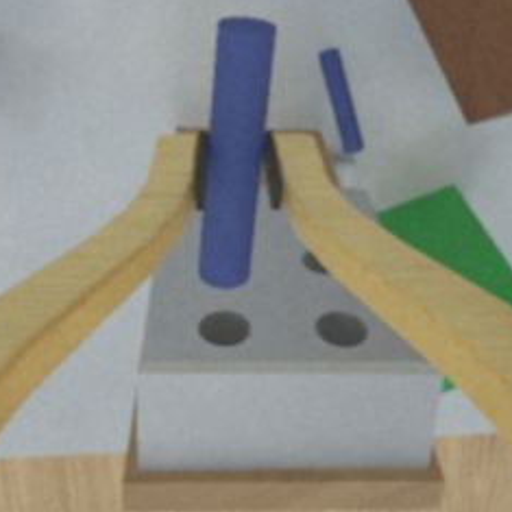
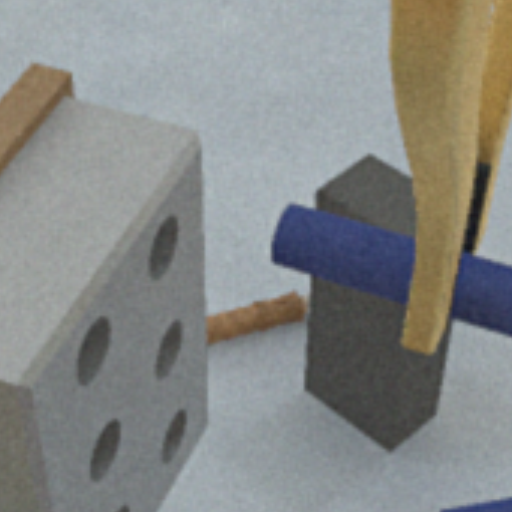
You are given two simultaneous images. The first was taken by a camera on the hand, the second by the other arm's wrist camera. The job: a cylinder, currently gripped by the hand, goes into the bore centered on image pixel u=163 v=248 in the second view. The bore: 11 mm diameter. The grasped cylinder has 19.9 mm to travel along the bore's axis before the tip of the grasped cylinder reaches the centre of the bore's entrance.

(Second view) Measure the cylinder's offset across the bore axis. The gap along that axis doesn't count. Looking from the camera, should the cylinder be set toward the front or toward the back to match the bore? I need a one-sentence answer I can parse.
It should be set toward the back.

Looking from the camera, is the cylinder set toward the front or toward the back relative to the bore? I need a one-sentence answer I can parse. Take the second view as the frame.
It is set toward the front.

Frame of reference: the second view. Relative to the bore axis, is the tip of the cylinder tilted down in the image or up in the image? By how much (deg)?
up, 1°

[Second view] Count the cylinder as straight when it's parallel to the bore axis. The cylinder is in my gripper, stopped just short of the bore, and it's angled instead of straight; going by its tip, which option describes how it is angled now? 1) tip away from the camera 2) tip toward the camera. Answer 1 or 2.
1

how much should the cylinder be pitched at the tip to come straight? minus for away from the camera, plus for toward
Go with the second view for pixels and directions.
+3°

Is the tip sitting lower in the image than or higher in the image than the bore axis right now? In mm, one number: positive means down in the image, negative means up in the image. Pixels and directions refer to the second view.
-7

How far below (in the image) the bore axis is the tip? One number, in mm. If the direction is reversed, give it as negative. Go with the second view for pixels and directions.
-7
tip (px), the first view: [223, 272]
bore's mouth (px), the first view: [224, 328]
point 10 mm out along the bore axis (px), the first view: [226, 286]
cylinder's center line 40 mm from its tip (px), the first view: [243, 64]
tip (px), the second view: [284, 233]
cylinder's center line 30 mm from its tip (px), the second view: [480, 292]
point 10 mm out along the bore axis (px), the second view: [221, 265]
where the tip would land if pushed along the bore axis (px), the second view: [163, 199]
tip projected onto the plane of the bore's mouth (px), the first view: [220, 361]

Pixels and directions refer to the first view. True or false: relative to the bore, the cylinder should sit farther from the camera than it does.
True

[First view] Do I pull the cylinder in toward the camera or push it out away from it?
Push it out away from the camera, 10 mm.
